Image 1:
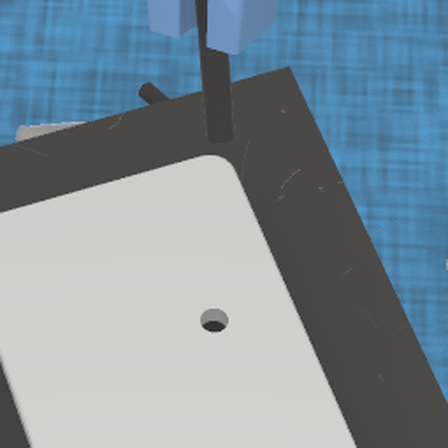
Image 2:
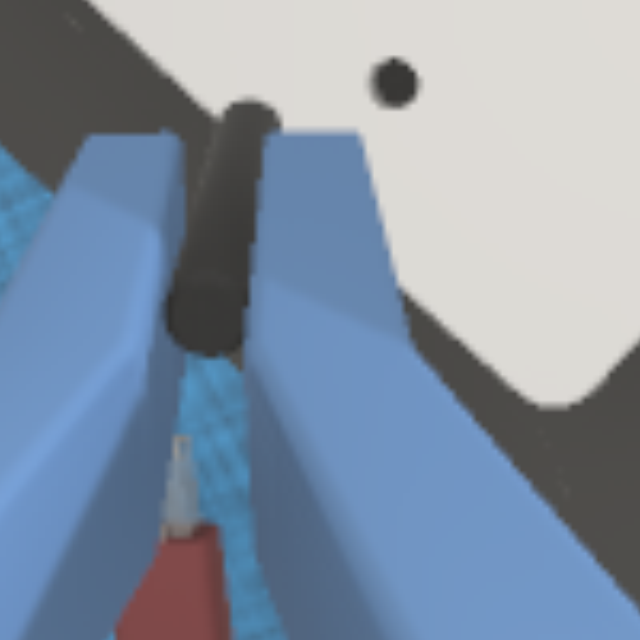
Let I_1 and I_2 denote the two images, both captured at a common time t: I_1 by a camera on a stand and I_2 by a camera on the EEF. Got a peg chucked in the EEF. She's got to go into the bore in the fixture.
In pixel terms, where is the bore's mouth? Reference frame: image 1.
(214, 320)
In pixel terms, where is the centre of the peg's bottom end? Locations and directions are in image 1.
(220, 137)
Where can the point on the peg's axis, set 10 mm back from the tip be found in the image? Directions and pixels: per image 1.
(216, 84)
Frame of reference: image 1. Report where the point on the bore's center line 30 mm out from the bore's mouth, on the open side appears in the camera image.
(217, 223)
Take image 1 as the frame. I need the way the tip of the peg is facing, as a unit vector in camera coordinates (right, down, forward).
[0.07, 0.71, 0.70]
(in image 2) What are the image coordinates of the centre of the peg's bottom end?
(249, 129)
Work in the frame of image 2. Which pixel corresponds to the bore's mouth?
(393, 84)
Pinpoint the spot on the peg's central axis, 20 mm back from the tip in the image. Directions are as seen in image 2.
(228, 228)
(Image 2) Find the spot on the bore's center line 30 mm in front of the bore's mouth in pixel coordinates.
(326, 106)
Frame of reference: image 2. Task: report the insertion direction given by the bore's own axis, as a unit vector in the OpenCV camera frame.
[0.21, 0.03, 0.98]
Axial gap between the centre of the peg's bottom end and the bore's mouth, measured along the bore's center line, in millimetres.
53.6 mm
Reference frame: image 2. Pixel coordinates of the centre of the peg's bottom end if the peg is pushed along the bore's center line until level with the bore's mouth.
(393, 82)
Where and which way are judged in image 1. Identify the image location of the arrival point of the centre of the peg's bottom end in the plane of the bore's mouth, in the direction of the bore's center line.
(213, 320)
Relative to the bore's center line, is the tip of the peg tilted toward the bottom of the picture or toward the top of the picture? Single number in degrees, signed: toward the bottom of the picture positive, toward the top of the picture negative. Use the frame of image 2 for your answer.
-10
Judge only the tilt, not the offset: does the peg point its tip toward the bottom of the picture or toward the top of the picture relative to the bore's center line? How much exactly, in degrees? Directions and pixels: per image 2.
10° up
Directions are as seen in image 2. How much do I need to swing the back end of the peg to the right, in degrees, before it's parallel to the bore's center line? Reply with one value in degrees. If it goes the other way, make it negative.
-11
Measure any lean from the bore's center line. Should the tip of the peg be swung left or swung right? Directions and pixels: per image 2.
It should be swung right.
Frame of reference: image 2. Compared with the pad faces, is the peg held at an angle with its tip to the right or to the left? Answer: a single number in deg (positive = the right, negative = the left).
0
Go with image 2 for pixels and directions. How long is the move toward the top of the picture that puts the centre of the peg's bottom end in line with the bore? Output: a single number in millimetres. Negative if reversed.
-0.2
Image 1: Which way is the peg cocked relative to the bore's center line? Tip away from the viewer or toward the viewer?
toward
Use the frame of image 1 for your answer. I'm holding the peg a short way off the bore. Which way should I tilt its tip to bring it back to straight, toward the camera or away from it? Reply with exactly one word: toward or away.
away
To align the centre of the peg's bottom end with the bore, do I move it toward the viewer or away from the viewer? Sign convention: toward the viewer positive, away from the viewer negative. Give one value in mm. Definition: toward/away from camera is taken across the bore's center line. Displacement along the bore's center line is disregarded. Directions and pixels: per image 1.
-0.1
